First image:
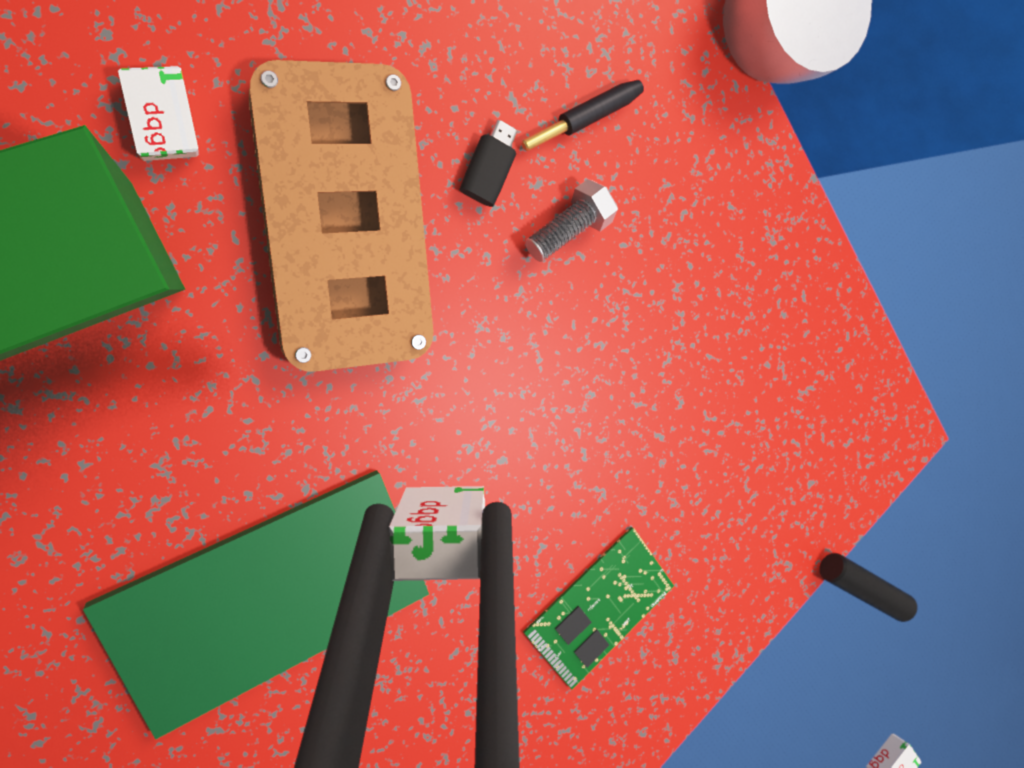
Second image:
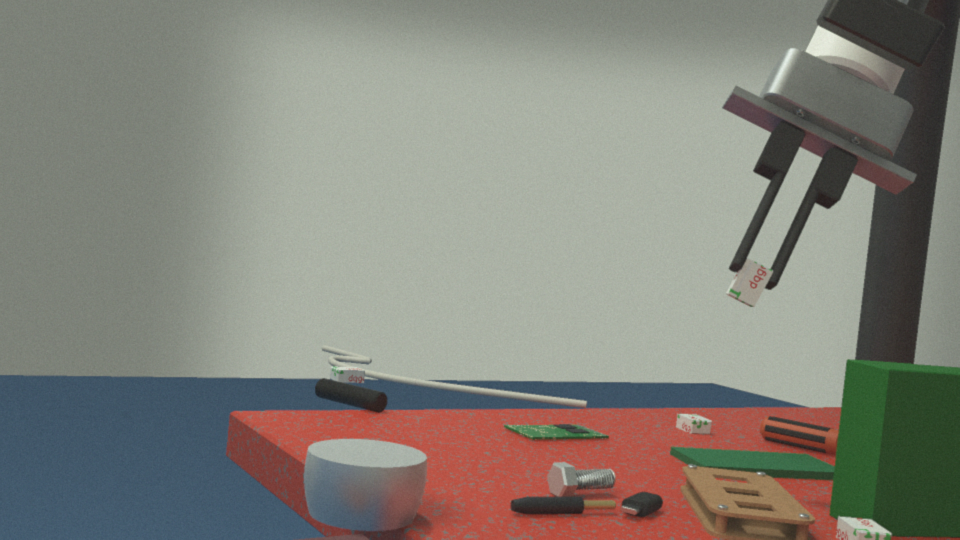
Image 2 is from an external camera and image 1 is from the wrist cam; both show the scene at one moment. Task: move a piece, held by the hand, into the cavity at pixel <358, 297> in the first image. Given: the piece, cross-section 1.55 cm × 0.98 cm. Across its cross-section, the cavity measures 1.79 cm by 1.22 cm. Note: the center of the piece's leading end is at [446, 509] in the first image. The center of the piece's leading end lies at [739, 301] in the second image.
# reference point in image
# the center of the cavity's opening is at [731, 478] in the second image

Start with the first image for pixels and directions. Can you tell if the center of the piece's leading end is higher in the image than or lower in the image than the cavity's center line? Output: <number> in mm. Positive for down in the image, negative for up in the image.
41.6
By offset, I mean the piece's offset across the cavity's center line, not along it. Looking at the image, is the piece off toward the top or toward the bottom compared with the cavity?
It's off toward the bottom of the image.
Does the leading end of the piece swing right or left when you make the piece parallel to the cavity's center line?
left
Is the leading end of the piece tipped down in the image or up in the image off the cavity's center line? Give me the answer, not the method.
up
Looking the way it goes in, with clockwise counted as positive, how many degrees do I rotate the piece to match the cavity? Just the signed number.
-3.6
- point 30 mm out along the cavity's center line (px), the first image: [379, 298]
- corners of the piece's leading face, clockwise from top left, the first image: [410, 489], [480, 488], [481, 528], [411, 529]
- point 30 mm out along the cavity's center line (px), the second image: [737, 420]
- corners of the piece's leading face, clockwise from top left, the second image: [726, 294], [729, 295], [752, 307], [749, 306]
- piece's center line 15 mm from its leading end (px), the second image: [752, 276]
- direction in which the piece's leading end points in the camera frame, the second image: [-0.46, 0.89, 0.04]
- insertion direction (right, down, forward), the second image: [-0.10, 0.99, 0.03]
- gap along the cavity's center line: 89.5 mm
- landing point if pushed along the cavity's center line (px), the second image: [722, 461]
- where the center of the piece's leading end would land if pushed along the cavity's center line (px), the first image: [362, 428]
